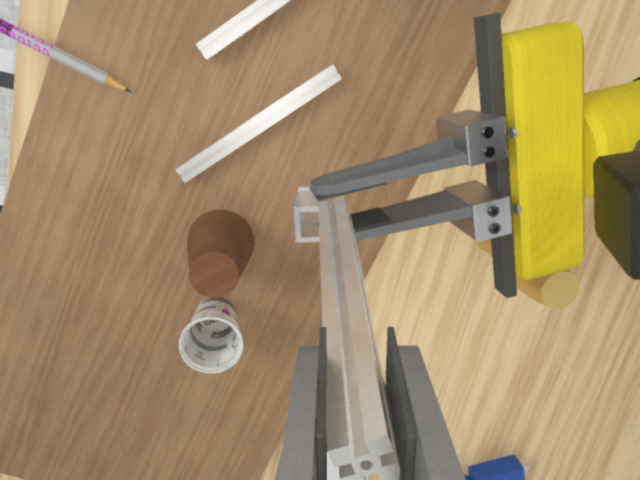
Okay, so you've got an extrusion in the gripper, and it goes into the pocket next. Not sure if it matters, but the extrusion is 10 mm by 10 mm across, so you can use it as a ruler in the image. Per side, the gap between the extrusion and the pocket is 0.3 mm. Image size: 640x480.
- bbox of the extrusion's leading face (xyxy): [318, 195, 351, 226]
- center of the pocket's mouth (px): (313, 224)
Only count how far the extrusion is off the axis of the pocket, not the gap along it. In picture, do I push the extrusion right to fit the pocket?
No
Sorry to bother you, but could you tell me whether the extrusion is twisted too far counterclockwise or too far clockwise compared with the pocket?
Counterclockwise
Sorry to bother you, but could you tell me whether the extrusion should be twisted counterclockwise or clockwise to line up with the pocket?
Clockwise
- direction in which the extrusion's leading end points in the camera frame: [-0.02, -0.40, 0.92]
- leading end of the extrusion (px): (334, 211)
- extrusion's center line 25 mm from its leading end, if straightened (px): (335, 233)
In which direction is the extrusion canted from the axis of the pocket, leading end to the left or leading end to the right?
left
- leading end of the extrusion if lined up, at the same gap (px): (312, 230)
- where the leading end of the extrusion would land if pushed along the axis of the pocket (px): (334, 206)
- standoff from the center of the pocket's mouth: 7.0 mm
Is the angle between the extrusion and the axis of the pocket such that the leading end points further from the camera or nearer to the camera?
nearer
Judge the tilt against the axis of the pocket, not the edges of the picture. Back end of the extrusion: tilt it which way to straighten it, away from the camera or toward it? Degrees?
Toward the camera, 3°
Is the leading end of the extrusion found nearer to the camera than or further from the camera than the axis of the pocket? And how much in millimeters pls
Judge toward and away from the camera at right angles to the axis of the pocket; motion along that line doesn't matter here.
nearer, 8.3 mm
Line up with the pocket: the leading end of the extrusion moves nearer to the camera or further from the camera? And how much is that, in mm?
further, 8.3 mm
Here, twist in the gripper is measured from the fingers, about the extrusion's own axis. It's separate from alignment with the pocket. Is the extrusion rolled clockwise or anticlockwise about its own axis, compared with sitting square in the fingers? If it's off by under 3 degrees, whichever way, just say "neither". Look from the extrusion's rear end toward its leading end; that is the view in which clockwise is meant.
anticlockwise
